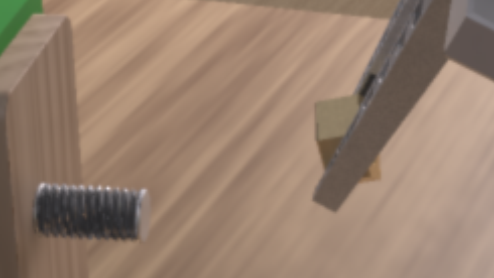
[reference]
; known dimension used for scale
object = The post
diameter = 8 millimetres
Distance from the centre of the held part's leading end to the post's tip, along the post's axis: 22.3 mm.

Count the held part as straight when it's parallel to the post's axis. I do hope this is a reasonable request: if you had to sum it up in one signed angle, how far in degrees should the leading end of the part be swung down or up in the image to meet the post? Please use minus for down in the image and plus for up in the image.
+13°
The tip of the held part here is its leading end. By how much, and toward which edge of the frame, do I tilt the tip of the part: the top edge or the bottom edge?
13° toward the top edge
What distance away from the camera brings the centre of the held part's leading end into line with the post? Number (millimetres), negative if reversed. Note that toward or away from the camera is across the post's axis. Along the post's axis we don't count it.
-27.4
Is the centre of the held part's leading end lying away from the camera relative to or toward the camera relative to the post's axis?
away
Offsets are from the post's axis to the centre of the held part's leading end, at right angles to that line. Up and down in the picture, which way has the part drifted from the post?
Up
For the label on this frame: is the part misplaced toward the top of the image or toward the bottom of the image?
Top
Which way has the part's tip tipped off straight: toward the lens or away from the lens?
Away from the lens, by 7°.
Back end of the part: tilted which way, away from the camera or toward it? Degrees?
Toward the camera, 7°
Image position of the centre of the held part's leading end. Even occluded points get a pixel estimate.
(326, 144)
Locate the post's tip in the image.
(145, 216)
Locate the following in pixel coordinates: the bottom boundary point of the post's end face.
(143, 243)
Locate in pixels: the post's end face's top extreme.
(146, 189)
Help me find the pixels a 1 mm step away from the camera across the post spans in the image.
1.5
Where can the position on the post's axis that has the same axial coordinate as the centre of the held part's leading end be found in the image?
(301, 225)
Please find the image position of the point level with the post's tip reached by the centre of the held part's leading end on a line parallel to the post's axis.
(185, 137)
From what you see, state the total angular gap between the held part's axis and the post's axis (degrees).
14 degrees
